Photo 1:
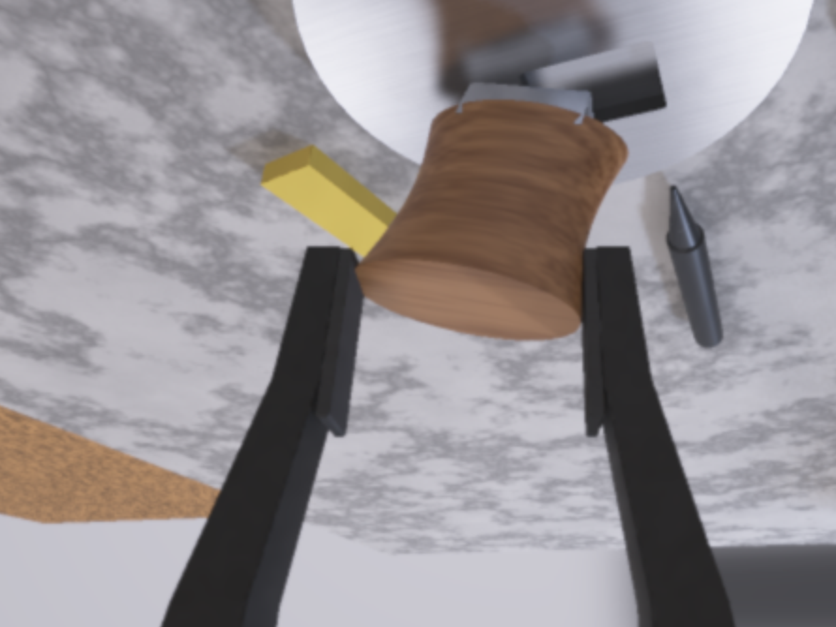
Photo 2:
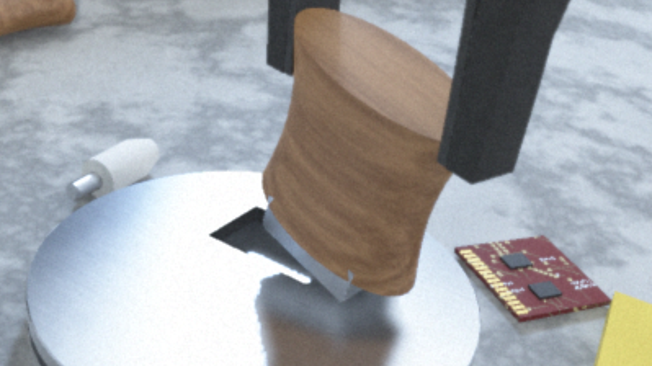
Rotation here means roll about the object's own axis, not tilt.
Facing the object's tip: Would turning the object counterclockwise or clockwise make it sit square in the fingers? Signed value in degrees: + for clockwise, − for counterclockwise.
-6.9
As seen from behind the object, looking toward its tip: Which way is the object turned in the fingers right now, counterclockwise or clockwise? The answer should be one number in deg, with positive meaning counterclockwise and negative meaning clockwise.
6.9
